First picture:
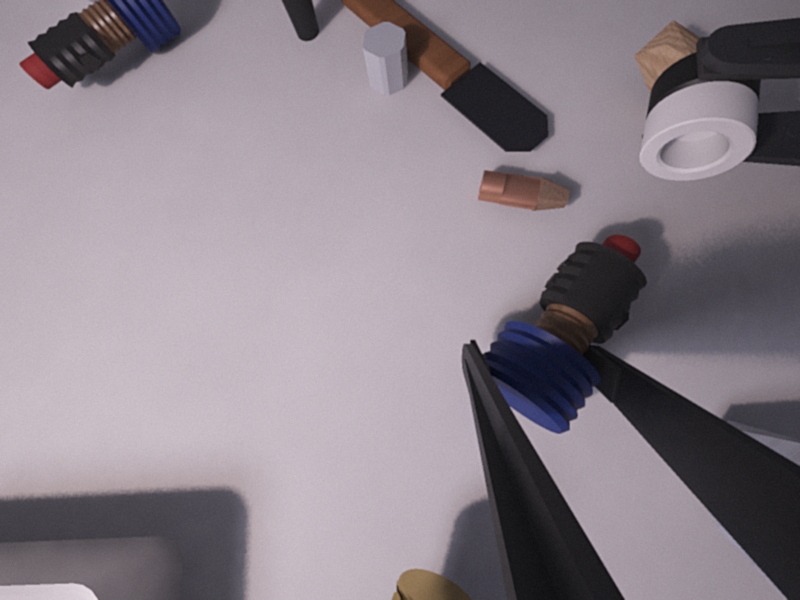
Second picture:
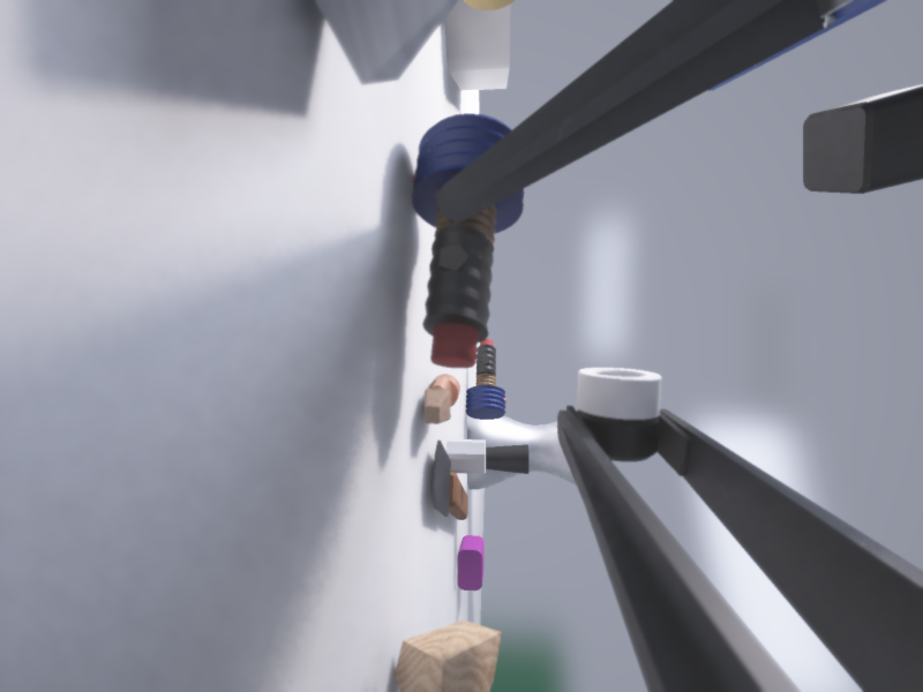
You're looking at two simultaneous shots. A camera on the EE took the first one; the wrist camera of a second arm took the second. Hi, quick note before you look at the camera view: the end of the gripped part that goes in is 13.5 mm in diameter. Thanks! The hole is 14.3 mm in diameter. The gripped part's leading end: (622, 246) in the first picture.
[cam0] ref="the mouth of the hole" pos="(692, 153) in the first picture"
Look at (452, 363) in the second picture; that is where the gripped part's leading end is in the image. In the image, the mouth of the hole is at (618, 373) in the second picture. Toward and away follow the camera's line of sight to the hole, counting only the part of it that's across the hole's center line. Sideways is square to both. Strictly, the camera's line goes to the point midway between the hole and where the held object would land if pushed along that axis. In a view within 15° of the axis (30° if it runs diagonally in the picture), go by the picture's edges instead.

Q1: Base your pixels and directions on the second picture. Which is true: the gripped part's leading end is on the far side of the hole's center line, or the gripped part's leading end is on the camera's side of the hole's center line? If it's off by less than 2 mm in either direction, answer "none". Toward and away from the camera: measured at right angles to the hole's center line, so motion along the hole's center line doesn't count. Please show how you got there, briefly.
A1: The second picture: leading end at (452, 363), hole at (618, 373)
The first picture: leading end at (622, 246), hole at (692, 153)
Let g be the gap along the axis, d the offset away from the second picture's camera, and s the offset to the right in the second picture
s ≈ -48.7 mm
In the second picture it looks -0.3 mm out along the axis: 0.99 g + 0.13 d + 0.02 s = -0.3
In the first picture it looks -17.9 mm across the axis (right is positive): -0.82 d + 0.58 s = -17.9
Solving: g = 2.3 mm, d = -12.6 mm
=> camera's side

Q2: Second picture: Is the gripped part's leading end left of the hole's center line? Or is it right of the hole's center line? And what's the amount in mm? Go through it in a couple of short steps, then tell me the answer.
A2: Leading end at (452, 363), hole at (618, 373)
Gap along the axis ≈ 2.5 mm
Pushed straight in, it lands at (452, 371)
Its miss has a component of 165.8 px left
Scale that way ≈ 3.4 px/mm
Offset = 165.8 / 3.4 = 48.8 mm
=> 48.8 mm left

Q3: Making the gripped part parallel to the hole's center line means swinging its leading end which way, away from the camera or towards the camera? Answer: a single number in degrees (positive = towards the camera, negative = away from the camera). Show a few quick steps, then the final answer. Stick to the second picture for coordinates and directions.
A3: If it were straight, the gripped part would be seen about 83° from end-on
It's seen about 104° from end-on
Its rear end leans 104 - 83 = 21° away from the camera, so its leading end points towards the camera
=> -21

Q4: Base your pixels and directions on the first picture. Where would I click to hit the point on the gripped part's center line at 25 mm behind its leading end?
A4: (589, 294)

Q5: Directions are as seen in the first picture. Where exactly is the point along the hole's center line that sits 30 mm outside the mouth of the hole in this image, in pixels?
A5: (679, 256)

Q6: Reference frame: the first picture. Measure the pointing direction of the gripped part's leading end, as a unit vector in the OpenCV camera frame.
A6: [0.62, -0.76, 0.20]

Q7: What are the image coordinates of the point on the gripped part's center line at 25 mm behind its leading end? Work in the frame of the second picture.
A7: (460, 285)

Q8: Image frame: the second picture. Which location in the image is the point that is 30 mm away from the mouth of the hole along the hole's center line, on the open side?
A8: (623, 272)

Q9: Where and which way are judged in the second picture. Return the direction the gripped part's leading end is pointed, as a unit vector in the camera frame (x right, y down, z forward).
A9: [-0.08, 0.96, -0.28]

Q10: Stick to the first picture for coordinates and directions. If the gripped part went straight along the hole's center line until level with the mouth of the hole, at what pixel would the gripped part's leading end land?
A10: (623, 240)
